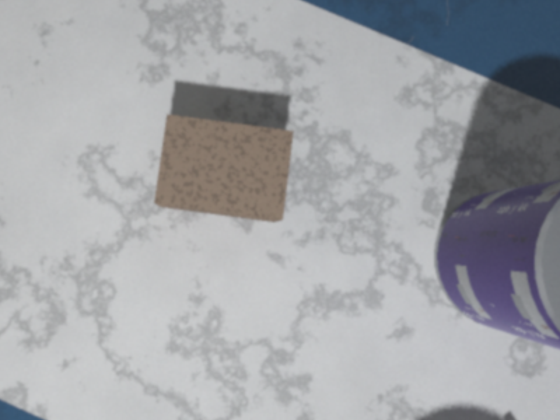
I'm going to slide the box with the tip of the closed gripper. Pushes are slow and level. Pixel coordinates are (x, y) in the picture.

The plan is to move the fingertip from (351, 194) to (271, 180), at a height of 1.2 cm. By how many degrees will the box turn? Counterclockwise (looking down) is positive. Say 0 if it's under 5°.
0
